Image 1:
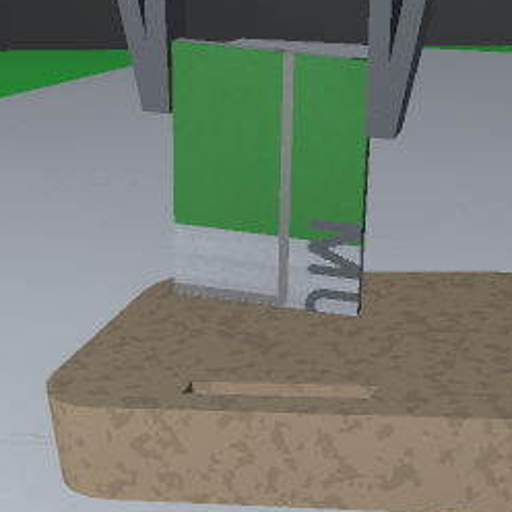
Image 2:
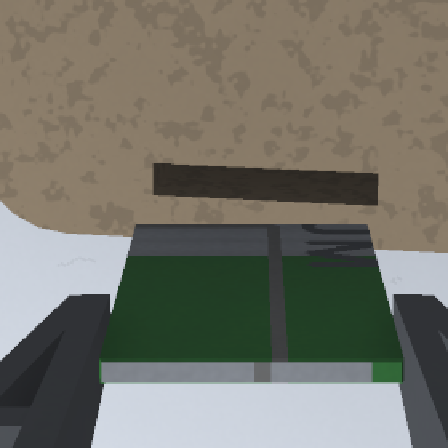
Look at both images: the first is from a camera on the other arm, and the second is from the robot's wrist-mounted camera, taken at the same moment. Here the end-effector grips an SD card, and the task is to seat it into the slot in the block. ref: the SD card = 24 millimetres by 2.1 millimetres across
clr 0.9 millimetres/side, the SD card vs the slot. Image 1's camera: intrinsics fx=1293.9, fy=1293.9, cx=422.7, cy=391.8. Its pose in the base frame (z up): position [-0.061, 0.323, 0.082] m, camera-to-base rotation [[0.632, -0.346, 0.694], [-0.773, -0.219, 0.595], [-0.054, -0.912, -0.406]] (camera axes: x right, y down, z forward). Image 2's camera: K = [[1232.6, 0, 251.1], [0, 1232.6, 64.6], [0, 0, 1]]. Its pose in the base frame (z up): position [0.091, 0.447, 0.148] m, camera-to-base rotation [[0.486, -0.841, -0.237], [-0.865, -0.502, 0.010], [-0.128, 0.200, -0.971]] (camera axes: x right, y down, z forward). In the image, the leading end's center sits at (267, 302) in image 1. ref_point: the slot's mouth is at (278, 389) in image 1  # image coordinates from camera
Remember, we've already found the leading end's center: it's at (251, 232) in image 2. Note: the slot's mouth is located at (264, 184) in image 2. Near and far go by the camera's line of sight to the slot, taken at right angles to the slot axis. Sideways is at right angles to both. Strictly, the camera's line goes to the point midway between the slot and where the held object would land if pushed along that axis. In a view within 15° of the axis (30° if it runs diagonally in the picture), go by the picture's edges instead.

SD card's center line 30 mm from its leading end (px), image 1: (272, 66)
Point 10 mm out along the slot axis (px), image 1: (271, 319)
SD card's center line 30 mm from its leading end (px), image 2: (251, 360)
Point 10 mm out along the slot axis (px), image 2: (253, 211)
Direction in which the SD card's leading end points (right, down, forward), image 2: [0.00, -0.21, 0.98]
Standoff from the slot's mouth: 12.8 mm
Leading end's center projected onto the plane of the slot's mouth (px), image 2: (266, 195)
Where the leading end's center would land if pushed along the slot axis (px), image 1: (277, 393)

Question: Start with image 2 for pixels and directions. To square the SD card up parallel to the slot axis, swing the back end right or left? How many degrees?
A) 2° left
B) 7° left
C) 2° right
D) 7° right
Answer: B

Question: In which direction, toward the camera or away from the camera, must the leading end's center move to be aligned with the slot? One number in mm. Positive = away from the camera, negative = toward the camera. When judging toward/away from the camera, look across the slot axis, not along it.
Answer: -1.2

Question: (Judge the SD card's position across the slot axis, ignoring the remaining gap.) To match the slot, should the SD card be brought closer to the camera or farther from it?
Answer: Closer

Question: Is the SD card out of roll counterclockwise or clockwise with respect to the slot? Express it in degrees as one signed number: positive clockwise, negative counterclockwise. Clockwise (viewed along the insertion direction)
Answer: 0

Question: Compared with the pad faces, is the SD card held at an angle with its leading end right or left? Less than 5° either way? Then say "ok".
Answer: ok
